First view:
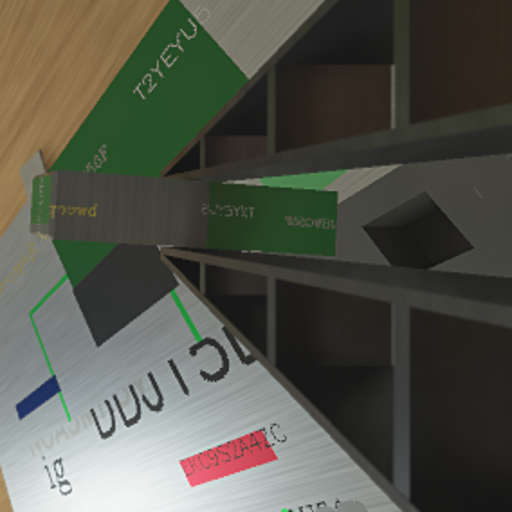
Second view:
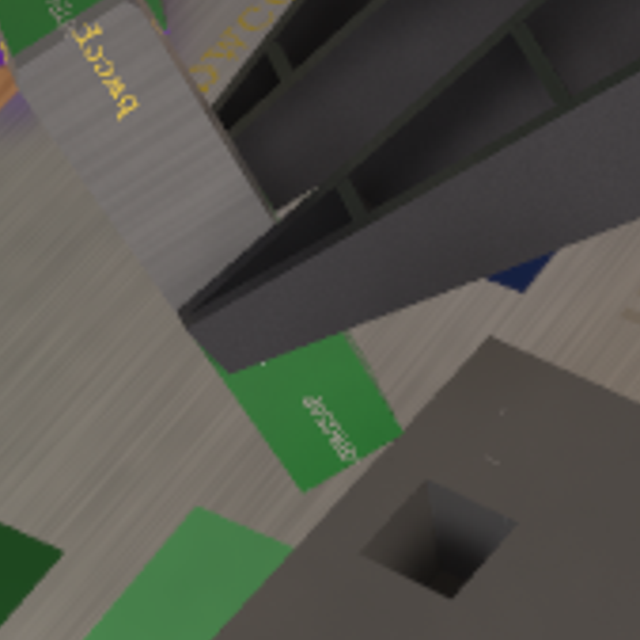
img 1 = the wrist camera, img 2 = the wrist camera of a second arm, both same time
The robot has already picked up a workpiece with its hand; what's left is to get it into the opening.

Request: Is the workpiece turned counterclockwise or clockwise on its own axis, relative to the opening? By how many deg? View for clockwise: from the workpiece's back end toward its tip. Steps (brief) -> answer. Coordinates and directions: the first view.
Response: Across its tip, its midline runs from (311,250) to (314,197)
Matched to the opening, that would run from (324,246) to (301,202)
So it's rolled about 34° clockwise
Answer: Clockwise, 34°

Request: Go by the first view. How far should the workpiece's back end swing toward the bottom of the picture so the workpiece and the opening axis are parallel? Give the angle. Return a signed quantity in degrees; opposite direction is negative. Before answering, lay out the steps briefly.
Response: Tip at (312,223)
50 mm back along its center line: (121,210)
If it were straight, that would be at (161,225)
The difference has a component of 17.1 px toward the top of the picture
At about 4.48 px/mm, that's 17.1 / 4.48 = 3.8 mm
Its back end leans asin(3.8 / 50) = 4° that way, so its tip points toward the bottom of the picture
Answer: 4

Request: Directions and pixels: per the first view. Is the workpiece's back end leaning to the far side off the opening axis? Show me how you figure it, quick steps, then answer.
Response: If it were straight, the workpiece would be seen about 31° from end-on
It's seen about 47° from end-on
Its back end leans 47 - 31 = 16° to the far side, so its tip points to the near side
Answer: Yes

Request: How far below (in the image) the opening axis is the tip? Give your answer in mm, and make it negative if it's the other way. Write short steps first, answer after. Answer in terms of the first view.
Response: Tip at (312,223), opening at (413,236)
Gap along the axis ≈ 22.3 mm
Pushed straight in, it lands at (366,223)
Its miss has a component of 14.0 px toward the top of the picture
Scale that way ≈ 3.92 px/mm
Offset = 14.0 / 3.92 = 3.6 mm
Answer: -3.6

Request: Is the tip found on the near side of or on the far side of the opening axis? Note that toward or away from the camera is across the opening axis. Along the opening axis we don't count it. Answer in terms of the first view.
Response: Far side
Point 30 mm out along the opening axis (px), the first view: (338,238)
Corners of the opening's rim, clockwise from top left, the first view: (361,226), (425,190), (474,248), (402,280)
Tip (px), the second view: (338,431)
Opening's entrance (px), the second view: (438,538)
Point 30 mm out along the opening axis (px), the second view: (411,378)
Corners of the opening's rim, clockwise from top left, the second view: (426,477), (518,522), (451,600), (358,553)
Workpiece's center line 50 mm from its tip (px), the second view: (149,144)
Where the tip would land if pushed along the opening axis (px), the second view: (363,546)
